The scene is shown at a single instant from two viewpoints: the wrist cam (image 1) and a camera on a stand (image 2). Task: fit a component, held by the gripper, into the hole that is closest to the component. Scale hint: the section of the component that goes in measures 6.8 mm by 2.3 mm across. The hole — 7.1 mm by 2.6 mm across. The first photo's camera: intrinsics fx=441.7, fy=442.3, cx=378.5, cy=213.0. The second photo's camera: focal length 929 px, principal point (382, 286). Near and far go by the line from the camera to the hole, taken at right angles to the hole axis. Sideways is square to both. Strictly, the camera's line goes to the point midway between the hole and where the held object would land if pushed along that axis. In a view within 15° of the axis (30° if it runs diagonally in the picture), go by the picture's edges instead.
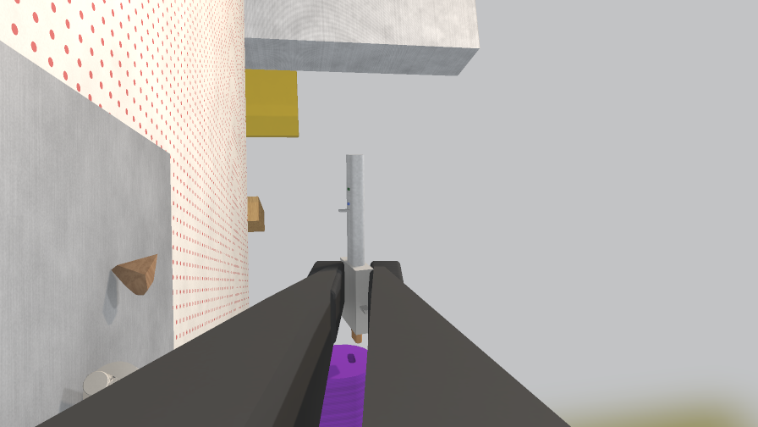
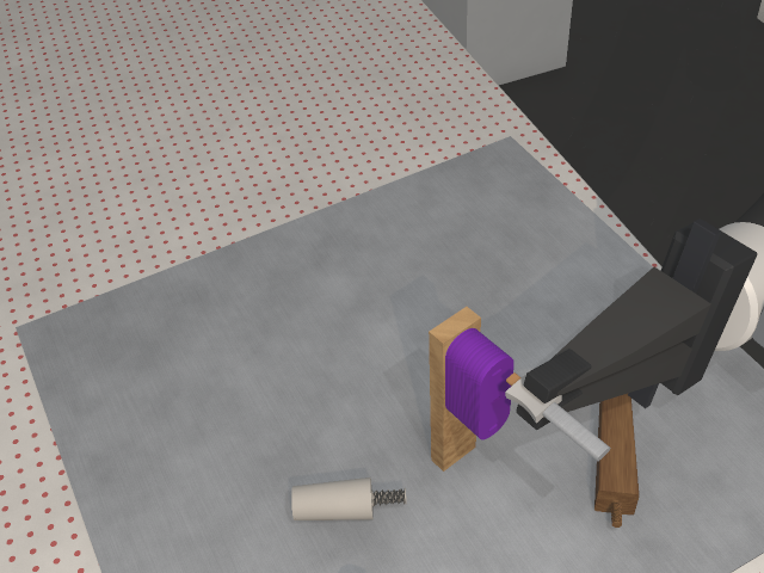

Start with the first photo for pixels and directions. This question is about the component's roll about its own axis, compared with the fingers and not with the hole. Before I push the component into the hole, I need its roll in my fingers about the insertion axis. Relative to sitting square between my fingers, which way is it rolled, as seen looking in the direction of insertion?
Counterclockwise

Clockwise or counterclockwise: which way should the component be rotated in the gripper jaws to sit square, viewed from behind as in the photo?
Clockwise

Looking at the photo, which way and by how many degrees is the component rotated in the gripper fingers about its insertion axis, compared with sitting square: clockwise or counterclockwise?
counterclockwise, 20°

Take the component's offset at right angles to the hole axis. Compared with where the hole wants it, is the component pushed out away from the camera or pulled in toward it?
Pulled in

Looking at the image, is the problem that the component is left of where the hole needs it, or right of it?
It's right of it.

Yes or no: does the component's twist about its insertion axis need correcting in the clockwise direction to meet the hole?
Yes
